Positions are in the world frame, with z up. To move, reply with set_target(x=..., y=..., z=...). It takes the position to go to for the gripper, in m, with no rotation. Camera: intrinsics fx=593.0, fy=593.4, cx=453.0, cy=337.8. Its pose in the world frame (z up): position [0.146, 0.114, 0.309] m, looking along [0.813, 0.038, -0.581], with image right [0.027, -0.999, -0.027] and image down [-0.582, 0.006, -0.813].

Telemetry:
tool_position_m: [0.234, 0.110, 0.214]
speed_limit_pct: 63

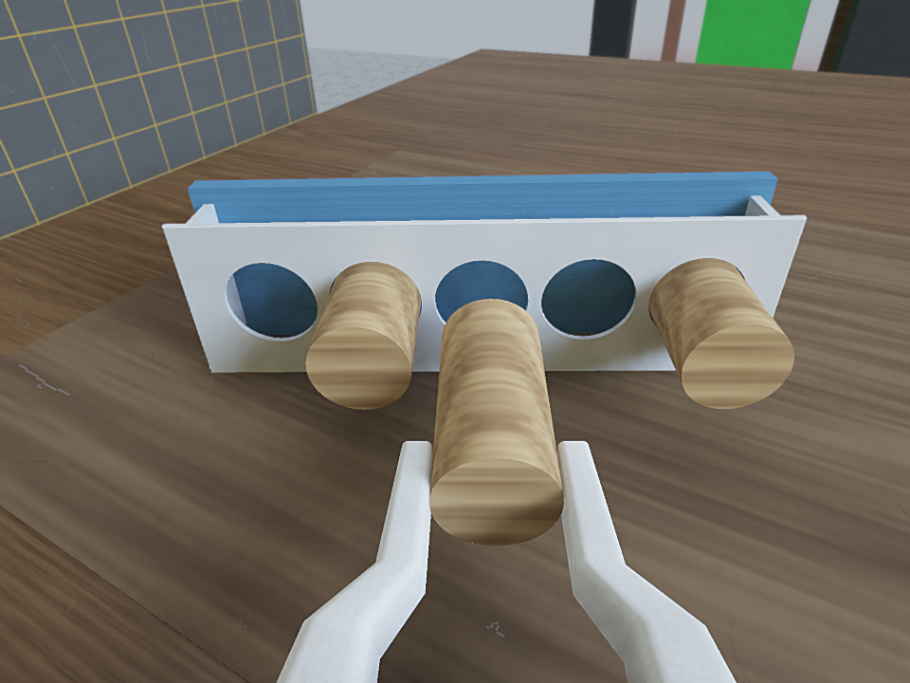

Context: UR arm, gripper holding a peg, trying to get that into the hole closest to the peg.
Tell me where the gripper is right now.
[0.234, 0.110, 0.214]

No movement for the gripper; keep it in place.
set_target(x=0.234, y=0.110, z=0.214)

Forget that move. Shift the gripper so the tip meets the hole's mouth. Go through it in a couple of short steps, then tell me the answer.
Now at [0.234, 0.110, 0.214]
Move by [0.016, 0.002, 0.002]
x: 0.234 + 0.016 = 0.250
y: 0.110 + 0.002 = 0.112
z: 0.214 + 0.002 = 0.216
Final answer: set_target(x=0.250, y=0.112, z=0.216)

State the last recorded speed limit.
63%
